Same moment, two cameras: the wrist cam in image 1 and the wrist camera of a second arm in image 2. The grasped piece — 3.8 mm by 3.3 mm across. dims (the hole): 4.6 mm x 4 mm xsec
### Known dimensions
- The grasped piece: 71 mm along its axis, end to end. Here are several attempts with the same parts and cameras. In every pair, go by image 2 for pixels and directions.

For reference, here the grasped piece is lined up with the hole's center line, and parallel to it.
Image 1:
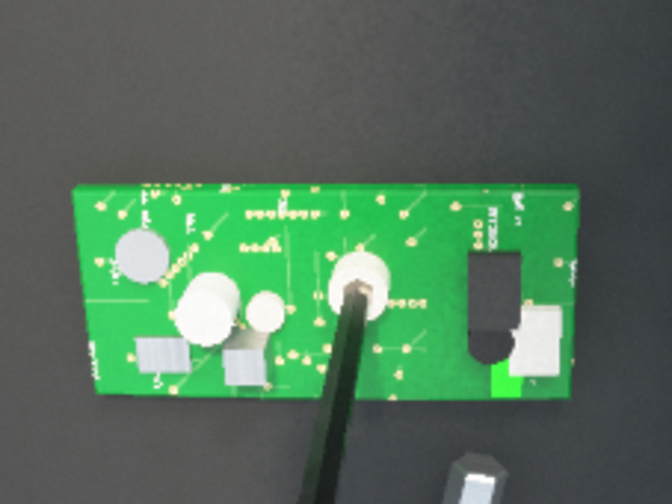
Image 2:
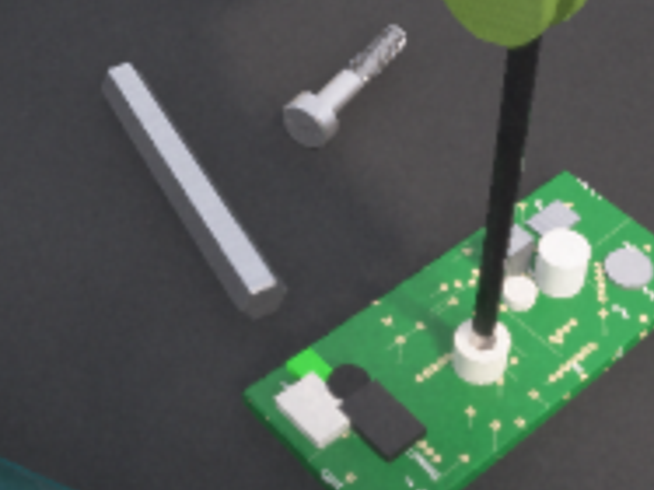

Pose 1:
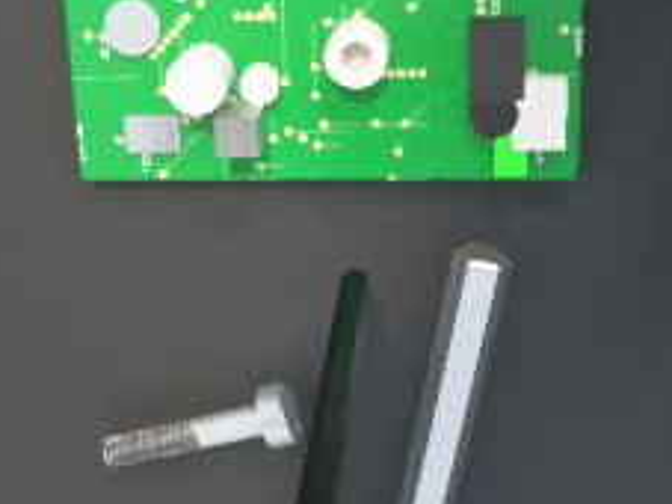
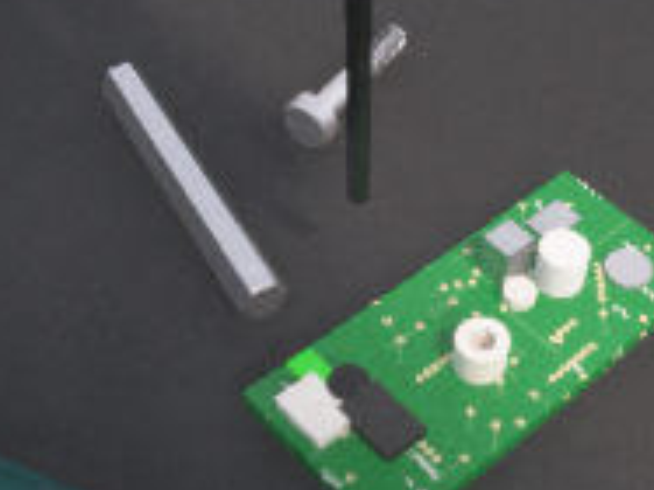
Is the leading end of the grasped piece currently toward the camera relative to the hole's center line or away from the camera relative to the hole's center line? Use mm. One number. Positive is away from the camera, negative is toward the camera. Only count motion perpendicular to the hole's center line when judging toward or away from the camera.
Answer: 18.9

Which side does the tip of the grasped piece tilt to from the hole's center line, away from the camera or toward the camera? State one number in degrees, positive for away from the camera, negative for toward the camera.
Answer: 0

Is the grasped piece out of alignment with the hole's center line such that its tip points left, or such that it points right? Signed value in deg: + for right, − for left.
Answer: 0
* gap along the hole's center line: 7.4 mm

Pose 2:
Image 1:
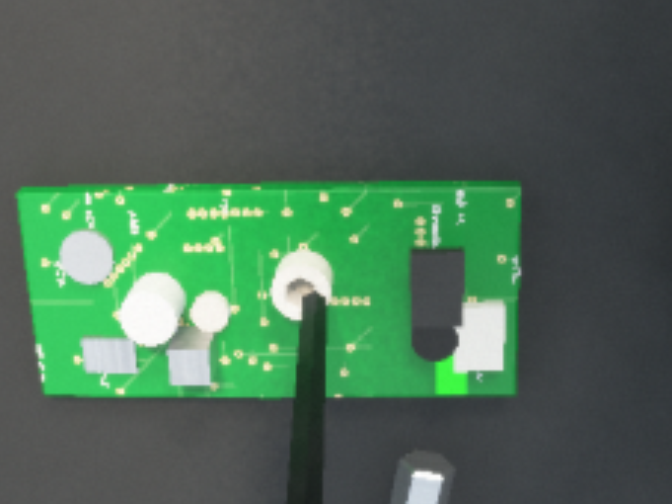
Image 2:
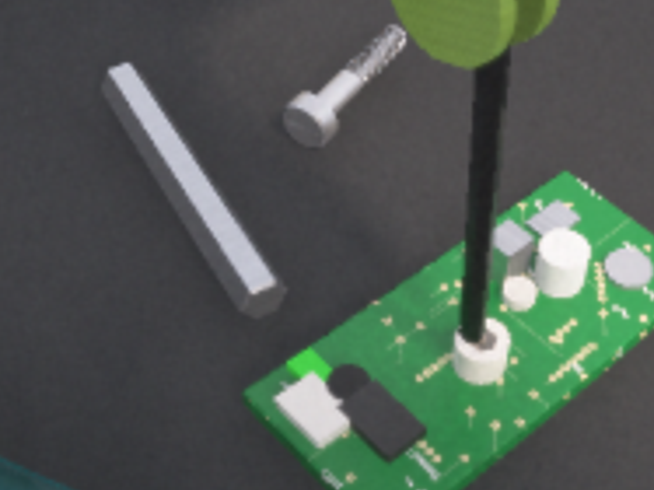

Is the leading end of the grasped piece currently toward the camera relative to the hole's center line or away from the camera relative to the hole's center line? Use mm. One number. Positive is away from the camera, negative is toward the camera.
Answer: -1.3

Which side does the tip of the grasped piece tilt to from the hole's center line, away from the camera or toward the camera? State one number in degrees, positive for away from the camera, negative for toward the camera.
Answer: 2

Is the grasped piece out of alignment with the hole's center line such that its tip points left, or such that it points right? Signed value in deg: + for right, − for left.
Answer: 2
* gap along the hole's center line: 2.5 mm

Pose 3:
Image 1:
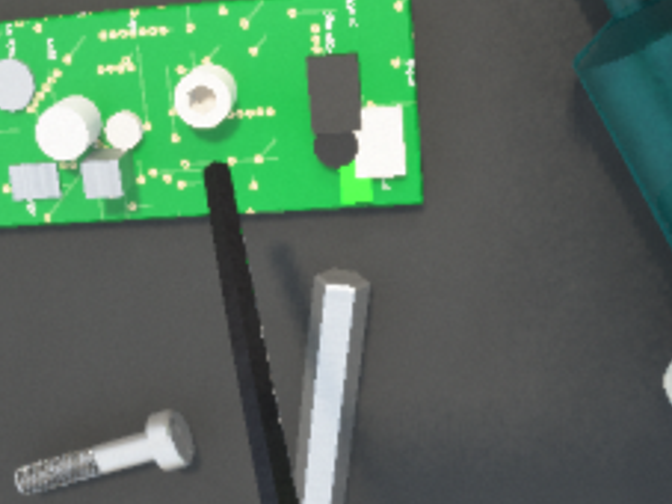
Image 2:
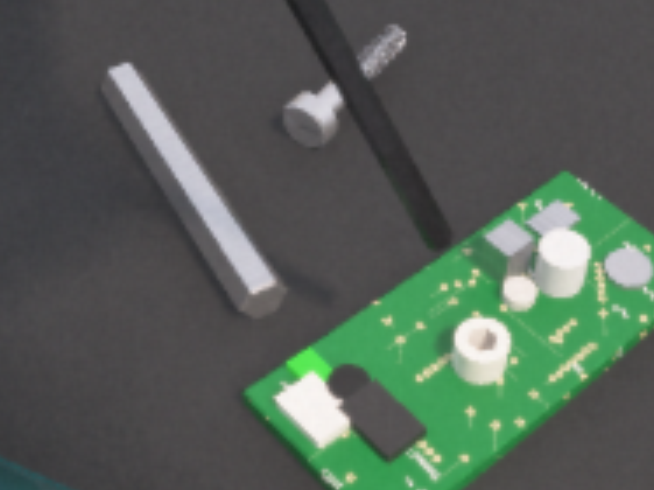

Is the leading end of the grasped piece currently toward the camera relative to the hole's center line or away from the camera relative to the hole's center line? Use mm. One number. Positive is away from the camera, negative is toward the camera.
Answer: -1.8

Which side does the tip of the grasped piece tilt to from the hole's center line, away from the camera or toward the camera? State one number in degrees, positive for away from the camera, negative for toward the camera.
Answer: -4

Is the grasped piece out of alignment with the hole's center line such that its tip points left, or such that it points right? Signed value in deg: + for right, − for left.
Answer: 27
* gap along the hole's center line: 21.4 mm
